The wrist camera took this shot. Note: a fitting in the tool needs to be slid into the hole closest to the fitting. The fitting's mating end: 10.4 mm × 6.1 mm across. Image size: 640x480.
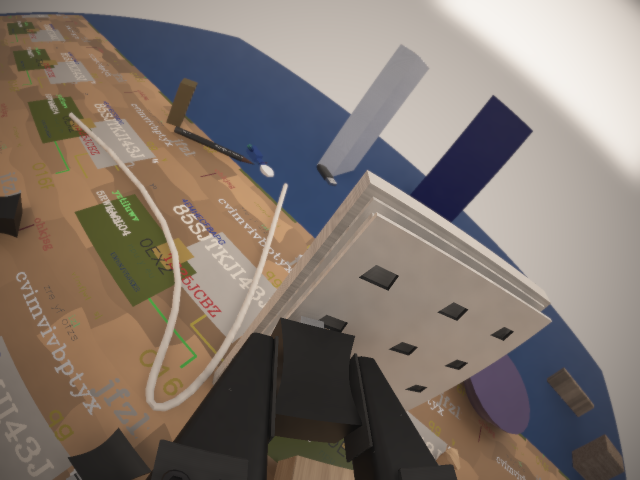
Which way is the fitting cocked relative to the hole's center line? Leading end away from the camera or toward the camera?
away

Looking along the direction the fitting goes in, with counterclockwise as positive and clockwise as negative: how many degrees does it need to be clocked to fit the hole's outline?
-8°

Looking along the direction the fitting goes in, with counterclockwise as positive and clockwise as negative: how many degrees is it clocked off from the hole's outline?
8°

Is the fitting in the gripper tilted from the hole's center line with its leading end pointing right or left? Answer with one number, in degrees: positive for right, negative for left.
-2

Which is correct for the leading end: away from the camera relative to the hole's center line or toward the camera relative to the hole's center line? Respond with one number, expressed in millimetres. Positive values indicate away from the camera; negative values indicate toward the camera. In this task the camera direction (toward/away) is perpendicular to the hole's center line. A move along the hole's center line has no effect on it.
-0.4

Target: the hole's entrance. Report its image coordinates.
(332, 323)

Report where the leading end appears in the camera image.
(309, 323)

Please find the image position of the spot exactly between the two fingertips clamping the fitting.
(310, 357)

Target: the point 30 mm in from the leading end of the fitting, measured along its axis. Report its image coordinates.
(307, 408)

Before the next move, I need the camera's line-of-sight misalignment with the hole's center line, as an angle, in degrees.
54 degrees

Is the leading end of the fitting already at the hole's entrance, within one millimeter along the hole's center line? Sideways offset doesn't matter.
yes

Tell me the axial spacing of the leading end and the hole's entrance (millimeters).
0.6 mm

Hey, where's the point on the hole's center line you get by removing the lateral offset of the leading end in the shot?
(332, 325)

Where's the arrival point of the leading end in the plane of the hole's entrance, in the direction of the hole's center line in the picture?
(309, 322)

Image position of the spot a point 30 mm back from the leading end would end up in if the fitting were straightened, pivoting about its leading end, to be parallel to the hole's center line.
(304, 410)
